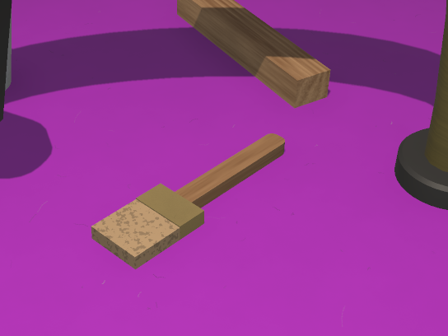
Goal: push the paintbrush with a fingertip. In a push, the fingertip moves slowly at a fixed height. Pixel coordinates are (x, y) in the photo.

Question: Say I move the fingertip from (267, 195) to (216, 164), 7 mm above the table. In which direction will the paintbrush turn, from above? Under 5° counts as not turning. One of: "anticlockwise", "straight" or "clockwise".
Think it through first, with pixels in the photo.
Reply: In the photo, it goes mostly left.
The center of mass is at (184, 201).
The push's line passes above the center of mass.
Pushing left, above the center of mass, turns it counterclockwise.
Answer: anticlockwise
